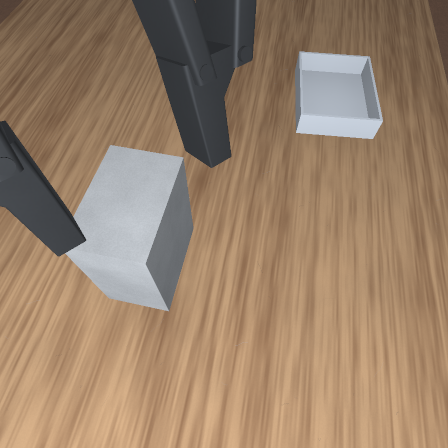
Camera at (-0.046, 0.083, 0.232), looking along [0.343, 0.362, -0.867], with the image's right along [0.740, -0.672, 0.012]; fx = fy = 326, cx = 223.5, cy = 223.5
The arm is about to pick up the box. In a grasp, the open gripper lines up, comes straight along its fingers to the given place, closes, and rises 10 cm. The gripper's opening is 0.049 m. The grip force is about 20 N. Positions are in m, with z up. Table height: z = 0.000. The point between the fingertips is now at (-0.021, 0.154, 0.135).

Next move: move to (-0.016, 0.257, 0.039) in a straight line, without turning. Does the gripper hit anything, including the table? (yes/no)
yes

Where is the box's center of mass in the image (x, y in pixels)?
(142, 235)
